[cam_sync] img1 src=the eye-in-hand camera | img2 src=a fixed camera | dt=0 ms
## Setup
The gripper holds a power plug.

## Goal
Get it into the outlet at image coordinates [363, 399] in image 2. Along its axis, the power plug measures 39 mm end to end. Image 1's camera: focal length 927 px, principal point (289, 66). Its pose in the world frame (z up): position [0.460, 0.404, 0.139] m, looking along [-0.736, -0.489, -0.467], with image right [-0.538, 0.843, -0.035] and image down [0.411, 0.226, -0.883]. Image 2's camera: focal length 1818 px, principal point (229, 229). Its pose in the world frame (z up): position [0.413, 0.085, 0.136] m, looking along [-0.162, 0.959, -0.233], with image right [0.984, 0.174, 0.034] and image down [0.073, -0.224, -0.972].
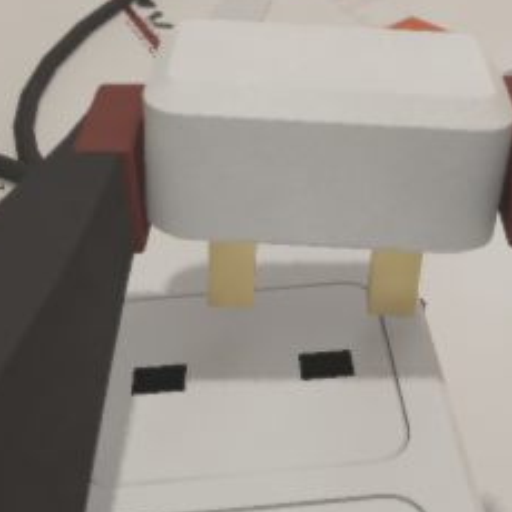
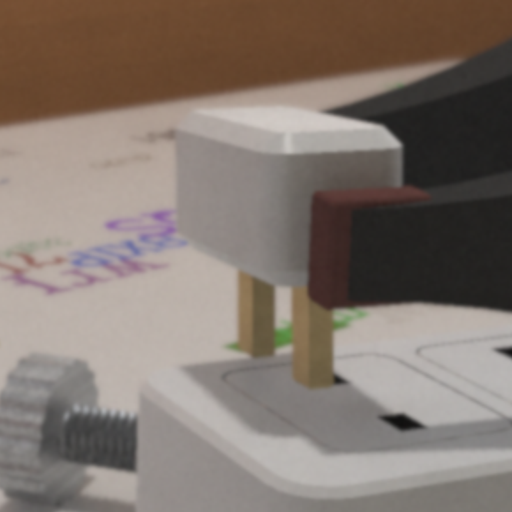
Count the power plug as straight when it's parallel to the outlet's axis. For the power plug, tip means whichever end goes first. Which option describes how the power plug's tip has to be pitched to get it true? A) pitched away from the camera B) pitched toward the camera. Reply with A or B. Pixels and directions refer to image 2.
A
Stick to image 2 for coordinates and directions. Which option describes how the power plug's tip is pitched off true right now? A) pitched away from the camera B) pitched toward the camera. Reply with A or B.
B
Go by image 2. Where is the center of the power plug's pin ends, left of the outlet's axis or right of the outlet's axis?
Left
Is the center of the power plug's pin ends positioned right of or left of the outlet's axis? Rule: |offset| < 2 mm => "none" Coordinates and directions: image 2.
Left
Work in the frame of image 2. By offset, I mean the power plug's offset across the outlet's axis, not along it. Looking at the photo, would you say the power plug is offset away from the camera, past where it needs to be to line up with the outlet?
Yes
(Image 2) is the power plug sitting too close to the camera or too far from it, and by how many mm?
too far from the camera, 4.0 mm
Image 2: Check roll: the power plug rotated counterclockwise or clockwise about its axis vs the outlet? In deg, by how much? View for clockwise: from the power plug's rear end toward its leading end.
Clockwise, 6°
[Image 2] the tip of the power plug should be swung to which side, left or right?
left
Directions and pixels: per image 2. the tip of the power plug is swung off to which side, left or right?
right
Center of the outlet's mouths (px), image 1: (243, 372)
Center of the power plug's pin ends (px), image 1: (310, 304)
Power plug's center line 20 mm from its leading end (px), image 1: (319, 185)
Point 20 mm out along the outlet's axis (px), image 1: (233, 252)
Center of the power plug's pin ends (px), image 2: (283, 368)
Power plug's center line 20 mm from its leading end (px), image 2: (283, 240)
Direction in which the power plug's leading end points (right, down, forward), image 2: [0.01, 0.99, 0.16]
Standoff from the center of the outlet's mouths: 0.0029 m
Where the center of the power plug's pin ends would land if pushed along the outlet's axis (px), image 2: (282, 386)
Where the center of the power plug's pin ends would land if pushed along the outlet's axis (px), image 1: (310, 319)
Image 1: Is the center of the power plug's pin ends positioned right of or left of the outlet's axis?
Right
